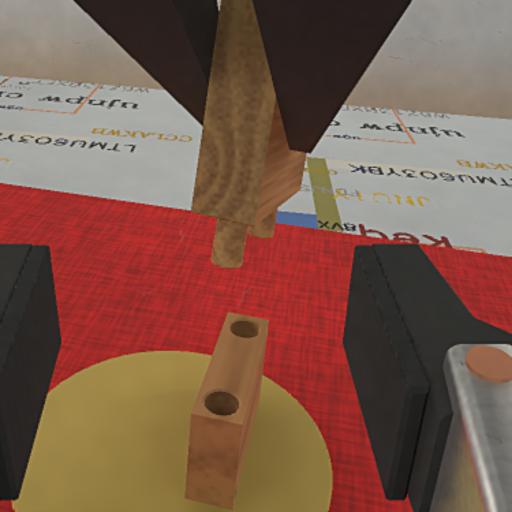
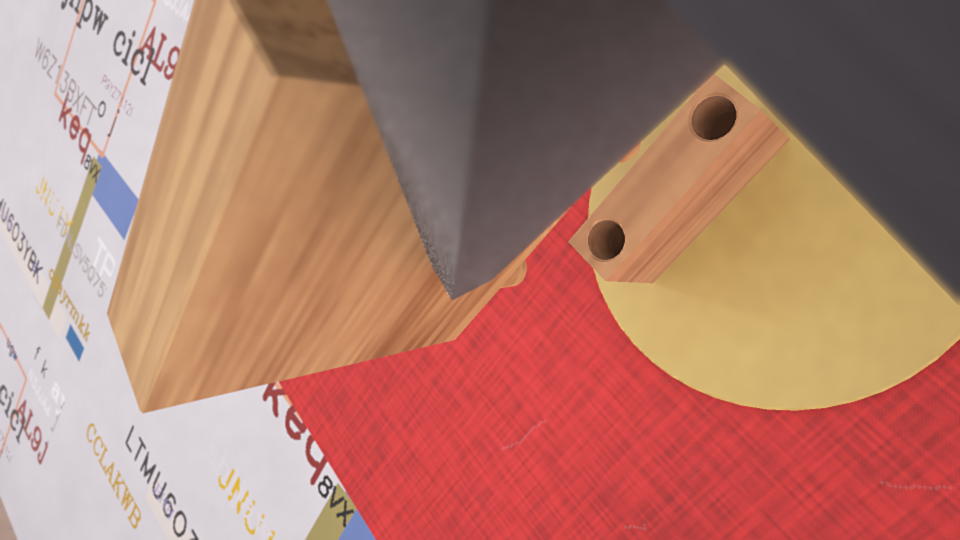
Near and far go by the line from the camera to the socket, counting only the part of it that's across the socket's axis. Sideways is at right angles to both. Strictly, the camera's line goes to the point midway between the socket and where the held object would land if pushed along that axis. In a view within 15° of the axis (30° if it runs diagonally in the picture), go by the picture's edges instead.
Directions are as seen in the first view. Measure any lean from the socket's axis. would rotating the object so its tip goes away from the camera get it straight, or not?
yes
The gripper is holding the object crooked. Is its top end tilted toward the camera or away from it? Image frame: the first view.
away
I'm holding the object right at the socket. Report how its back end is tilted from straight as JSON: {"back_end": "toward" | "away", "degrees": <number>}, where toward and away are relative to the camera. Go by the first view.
{"back_end": "away", "degrees": 12}
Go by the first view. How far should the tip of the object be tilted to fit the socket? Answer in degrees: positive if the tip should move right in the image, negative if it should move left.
+3°
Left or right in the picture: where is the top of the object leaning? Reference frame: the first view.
Right
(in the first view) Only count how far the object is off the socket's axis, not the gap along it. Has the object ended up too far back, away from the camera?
Yes
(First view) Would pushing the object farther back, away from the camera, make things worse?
Yes
